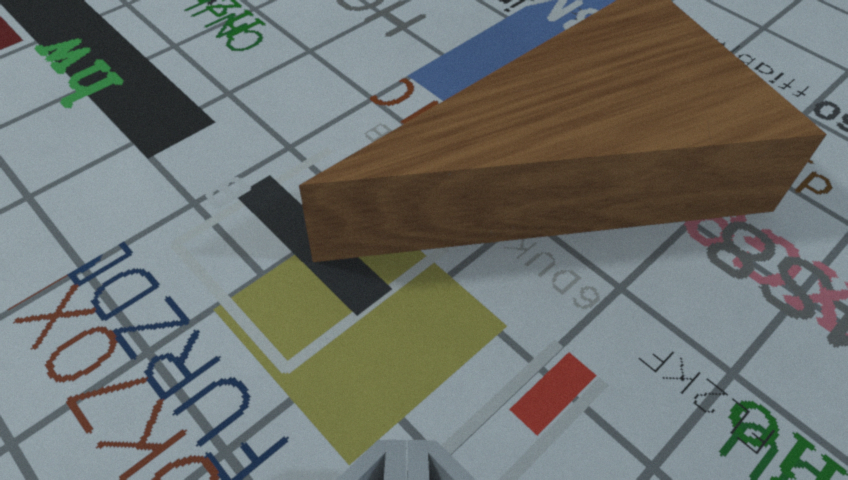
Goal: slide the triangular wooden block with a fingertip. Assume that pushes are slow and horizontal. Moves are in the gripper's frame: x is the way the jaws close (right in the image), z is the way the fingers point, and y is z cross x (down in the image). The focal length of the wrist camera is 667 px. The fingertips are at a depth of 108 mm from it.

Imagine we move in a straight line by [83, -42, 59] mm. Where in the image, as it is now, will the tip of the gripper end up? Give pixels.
[768, 152]

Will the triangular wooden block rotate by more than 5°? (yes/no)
yes
